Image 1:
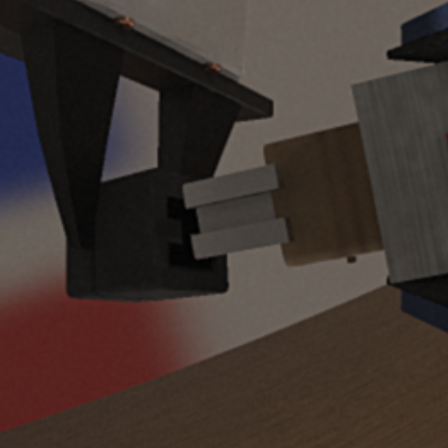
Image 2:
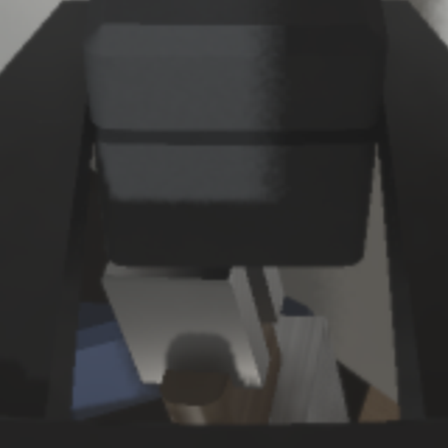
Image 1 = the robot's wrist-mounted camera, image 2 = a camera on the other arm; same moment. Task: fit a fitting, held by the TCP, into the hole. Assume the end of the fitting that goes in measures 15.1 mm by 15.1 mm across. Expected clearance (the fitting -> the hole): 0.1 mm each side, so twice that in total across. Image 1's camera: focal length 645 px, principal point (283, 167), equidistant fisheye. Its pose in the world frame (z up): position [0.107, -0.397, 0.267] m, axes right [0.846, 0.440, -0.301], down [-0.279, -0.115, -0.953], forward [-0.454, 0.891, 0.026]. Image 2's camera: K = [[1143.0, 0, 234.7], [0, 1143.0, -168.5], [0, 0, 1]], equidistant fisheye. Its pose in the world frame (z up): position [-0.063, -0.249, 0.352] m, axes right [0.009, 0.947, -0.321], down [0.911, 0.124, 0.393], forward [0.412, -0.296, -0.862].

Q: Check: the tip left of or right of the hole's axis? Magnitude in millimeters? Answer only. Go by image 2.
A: Left, 6 mm

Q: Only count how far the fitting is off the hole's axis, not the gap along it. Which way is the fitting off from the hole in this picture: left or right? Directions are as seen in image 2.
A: left

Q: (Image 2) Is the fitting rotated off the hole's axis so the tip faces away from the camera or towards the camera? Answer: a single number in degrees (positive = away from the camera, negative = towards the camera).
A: 3.6

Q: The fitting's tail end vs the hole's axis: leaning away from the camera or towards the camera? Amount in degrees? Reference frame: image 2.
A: Towards, 3.6°

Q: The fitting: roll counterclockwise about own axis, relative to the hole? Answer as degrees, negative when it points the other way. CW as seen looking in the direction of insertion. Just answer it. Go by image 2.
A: 11.2

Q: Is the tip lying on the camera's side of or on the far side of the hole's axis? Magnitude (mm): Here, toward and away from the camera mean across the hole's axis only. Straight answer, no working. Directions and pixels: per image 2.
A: 0 mm
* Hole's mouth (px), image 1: (192, 233)
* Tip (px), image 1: (204, 220)
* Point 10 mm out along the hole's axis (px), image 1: (228, 226)
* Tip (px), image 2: (180, 230)
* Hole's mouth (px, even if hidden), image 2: (235, 177)
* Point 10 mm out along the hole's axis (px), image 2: (235, 235)
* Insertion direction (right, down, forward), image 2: [0.00, -0.87, -0.49]
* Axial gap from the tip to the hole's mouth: 8 mm
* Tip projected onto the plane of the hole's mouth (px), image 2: (177, 181)
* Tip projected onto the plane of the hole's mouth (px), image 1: (174, 226)
